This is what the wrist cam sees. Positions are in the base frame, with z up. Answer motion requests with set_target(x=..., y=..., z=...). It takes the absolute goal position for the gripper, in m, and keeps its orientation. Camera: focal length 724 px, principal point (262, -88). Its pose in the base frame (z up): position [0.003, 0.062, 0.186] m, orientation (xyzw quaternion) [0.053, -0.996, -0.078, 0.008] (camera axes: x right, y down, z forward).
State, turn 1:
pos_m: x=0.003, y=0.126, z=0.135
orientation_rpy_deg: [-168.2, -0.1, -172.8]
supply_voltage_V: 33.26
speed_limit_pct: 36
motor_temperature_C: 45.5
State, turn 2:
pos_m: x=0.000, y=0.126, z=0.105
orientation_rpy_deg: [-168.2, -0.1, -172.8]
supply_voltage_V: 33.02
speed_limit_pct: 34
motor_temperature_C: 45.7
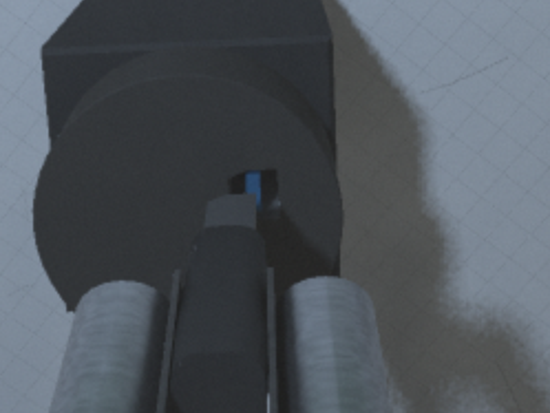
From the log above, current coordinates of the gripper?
x=0.000, y=0.126, z=0.105

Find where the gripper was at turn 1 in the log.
x=0.003, y=0.126, z=0.135

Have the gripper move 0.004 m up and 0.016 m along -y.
set_target(x=0.000, y=0.110, z=0.109)
